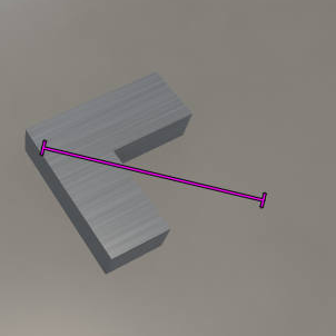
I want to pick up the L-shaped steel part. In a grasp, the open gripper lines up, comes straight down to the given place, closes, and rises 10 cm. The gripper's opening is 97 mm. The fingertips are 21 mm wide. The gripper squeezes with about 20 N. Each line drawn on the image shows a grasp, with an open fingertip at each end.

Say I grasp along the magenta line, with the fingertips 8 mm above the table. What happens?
A finger hits the L-shaped steel part on the way in.
